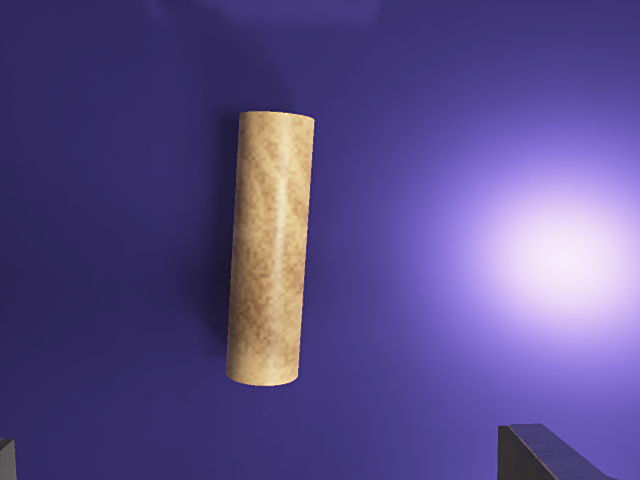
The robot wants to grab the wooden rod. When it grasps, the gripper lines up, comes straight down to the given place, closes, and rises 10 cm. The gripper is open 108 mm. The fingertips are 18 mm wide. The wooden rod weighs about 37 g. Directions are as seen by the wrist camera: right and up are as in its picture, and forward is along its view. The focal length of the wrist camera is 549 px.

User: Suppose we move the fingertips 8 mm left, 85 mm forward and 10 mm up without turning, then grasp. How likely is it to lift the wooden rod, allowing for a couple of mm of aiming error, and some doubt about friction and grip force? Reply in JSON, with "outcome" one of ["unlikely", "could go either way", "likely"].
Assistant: {"outcome": "could go either way"}

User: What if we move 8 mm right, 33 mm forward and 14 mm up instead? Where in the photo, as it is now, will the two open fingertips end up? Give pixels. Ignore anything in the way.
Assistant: [109, 378] and [487, 369]

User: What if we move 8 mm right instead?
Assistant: [51, 476] and [529, 462]

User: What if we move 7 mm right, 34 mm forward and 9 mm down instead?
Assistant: [107, 456] and [482, 446]
